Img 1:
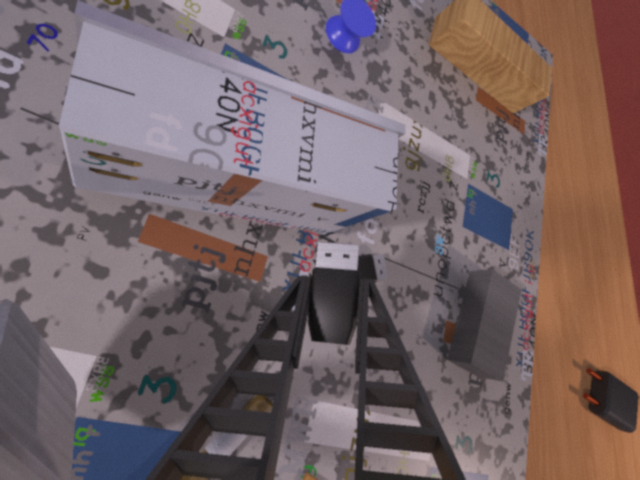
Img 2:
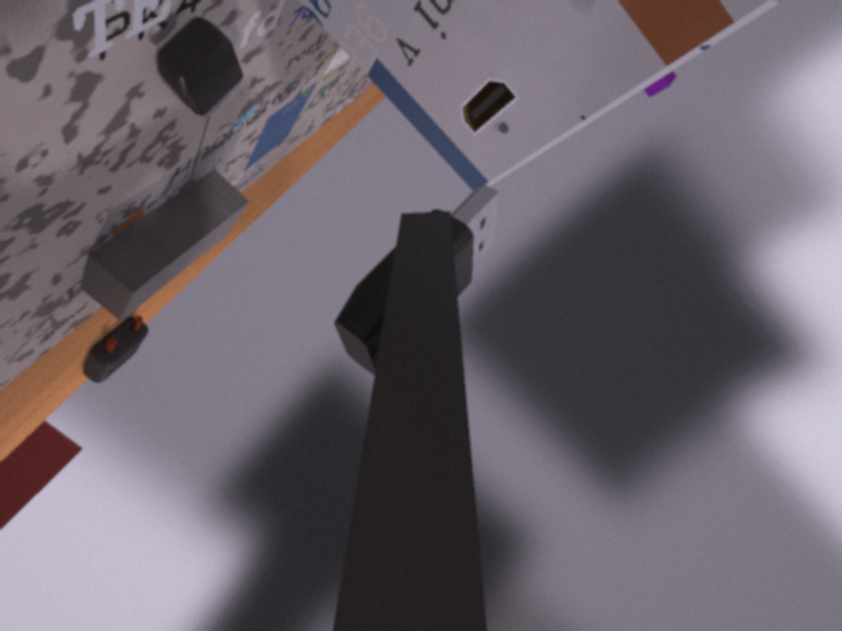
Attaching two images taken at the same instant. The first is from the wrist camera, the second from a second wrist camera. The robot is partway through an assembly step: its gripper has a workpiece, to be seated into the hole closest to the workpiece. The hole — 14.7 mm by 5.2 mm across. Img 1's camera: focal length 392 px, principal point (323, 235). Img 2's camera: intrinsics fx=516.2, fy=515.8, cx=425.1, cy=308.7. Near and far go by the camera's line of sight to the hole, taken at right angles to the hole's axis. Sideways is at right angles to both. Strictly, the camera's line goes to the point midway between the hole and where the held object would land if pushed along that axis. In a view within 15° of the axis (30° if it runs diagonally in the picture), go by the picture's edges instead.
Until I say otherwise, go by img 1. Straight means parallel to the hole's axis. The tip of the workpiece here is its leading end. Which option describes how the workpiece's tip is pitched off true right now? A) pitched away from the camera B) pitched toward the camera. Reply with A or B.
B
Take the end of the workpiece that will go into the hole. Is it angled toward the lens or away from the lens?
Toward the lens
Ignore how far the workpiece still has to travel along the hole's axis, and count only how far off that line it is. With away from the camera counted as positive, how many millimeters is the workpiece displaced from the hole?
-12 mm
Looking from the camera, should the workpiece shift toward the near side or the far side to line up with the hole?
Far side
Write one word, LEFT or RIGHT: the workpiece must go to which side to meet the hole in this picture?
LEFT
